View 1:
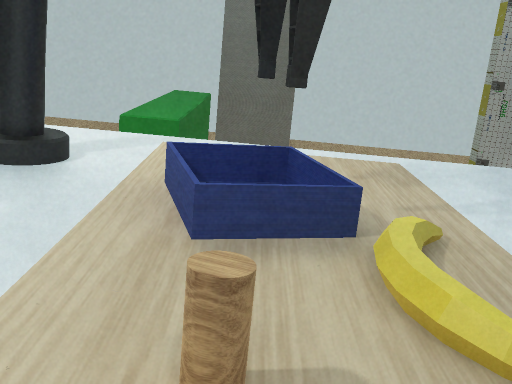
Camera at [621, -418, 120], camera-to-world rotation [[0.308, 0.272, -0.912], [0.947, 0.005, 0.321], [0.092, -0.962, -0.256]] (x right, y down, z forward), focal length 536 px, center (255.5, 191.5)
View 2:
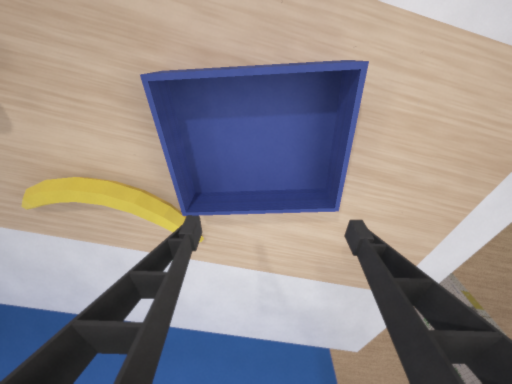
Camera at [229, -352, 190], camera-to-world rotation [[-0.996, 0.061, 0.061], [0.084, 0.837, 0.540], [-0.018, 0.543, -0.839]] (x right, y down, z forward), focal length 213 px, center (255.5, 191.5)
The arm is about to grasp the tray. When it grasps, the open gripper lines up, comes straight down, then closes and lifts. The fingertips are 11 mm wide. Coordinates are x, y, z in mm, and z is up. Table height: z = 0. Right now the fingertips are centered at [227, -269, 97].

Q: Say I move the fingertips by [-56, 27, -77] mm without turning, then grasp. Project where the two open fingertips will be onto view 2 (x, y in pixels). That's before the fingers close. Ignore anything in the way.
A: [285, 187] and [375, 189]

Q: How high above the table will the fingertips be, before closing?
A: 20 mm

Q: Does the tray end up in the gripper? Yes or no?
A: Yes

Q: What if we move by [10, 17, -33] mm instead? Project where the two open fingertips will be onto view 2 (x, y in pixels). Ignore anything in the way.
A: [204, 212] and [315, 215]

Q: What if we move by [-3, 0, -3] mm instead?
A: [207, 220] and [349, 224]
